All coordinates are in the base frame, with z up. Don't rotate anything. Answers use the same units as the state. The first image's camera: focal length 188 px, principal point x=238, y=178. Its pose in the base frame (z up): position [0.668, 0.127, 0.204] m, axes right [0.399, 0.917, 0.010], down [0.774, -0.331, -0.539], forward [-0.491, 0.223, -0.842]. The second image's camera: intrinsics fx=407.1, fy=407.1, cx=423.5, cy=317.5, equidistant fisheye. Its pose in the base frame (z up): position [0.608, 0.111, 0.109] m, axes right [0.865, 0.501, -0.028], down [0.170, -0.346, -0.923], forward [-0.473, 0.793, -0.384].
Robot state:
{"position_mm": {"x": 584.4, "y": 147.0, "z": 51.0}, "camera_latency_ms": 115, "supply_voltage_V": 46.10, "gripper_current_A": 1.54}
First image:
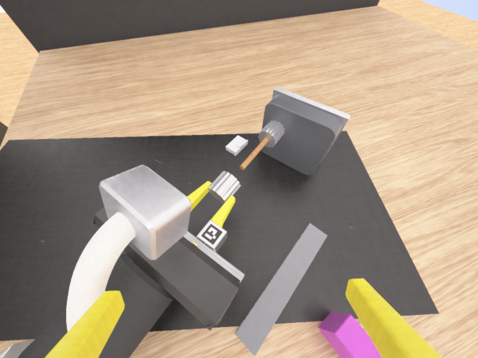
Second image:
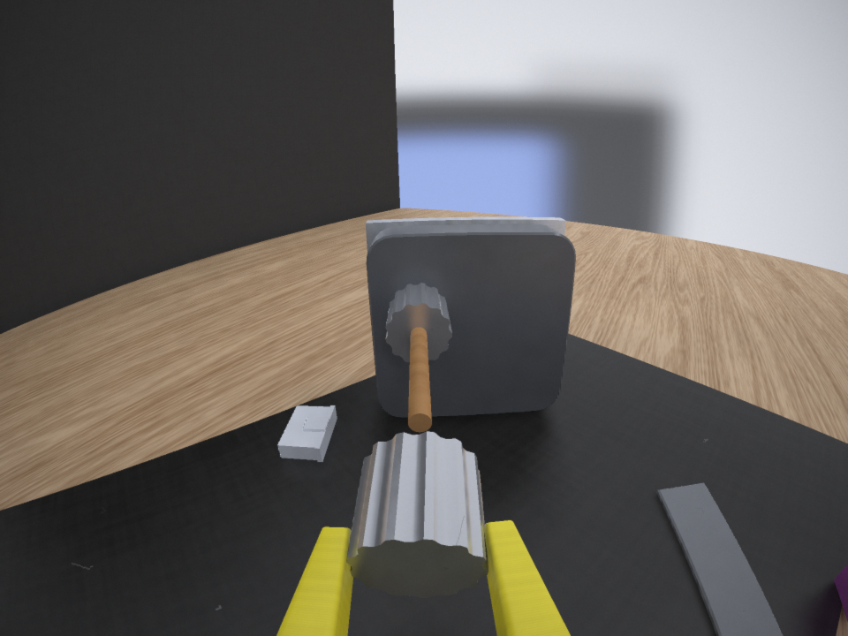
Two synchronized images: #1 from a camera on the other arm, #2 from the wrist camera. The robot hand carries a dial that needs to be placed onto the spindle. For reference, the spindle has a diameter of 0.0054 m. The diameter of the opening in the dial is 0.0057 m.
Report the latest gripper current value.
1.54 A
